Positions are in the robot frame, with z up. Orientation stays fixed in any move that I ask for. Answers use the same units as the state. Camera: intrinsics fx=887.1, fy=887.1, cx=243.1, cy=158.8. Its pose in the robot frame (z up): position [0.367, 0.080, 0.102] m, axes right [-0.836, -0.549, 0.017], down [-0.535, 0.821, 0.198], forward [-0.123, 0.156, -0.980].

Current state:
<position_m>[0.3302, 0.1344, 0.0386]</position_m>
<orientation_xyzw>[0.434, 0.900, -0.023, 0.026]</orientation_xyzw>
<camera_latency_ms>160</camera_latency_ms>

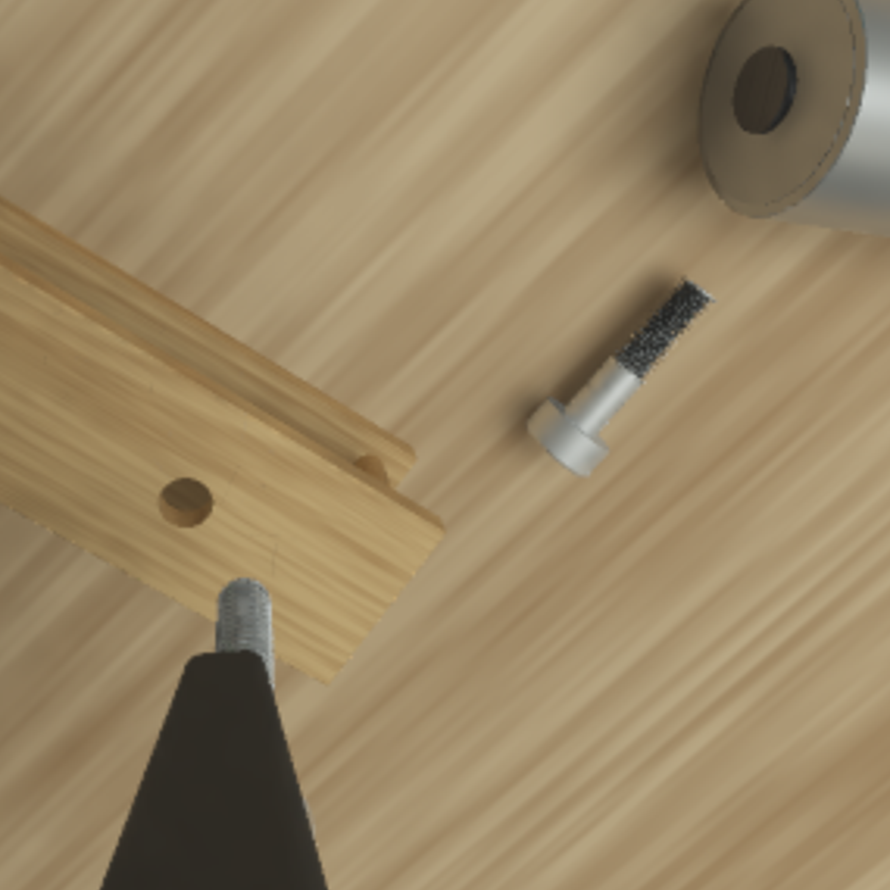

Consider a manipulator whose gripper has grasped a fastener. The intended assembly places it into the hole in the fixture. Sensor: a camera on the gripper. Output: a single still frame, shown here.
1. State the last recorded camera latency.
160 ms

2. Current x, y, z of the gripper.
[0.3302, 0.1344, 0.0386]
